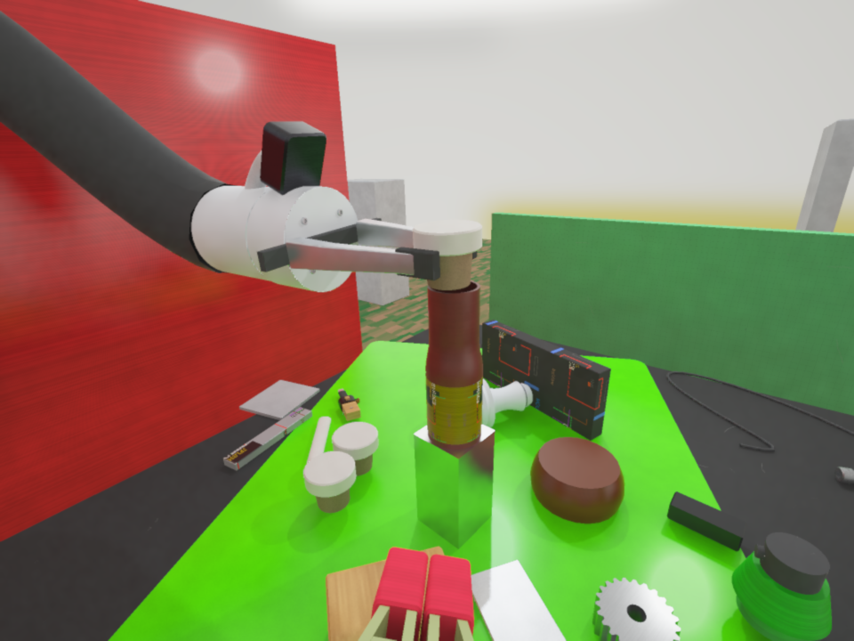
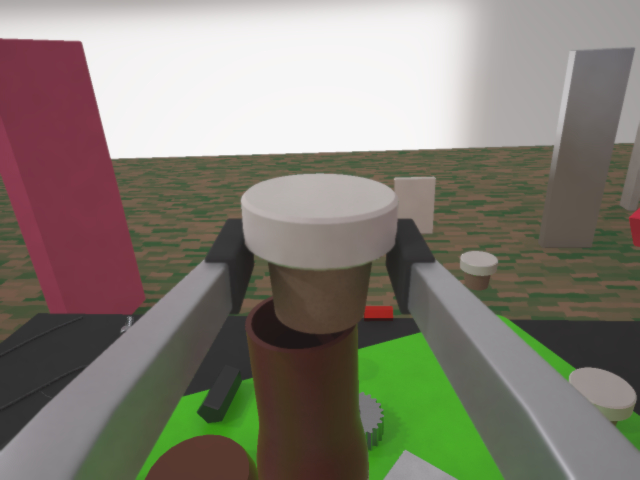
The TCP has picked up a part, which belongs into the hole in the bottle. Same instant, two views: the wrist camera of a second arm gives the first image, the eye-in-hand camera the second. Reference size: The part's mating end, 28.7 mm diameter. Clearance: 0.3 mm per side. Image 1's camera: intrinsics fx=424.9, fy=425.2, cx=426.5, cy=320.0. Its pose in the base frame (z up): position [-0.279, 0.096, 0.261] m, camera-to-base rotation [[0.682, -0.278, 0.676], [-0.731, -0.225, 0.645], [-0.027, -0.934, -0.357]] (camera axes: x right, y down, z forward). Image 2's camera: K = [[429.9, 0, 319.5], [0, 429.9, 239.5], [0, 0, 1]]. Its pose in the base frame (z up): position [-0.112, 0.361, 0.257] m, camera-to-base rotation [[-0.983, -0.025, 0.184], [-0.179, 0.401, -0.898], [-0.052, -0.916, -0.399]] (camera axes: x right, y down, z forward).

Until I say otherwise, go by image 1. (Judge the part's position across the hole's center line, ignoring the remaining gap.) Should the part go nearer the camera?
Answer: No
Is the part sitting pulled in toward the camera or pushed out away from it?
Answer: Pulled in toward the camera, 5 mm.
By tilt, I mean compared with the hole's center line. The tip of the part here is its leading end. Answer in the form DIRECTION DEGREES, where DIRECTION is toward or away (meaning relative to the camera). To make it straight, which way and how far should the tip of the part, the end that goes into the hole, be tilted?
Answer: toward 3
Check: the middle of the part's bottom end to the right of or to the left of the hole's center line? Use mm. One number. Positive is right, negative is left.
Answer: -3
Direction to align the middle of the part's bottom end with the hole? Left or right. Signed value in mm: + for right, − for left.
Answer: 3
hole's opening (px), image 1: (453, 286)
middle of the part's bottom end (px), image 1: (448, 283)
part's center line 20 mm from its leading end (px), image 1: (447, 250)
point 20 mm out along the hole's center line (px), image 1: (453, 254)
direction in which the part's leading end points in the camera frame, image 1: [0.05, 0.92, 0.40]
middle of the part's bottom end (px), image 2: (319, 307)
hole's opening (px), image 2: (301, 317)
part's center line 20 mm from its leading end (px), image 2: (319, 243)
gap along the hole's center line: 3 mm
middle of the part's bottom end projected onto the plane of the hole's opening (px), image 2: (320, 317)
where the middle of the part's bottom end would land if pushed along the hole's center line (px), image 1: (448, 288)
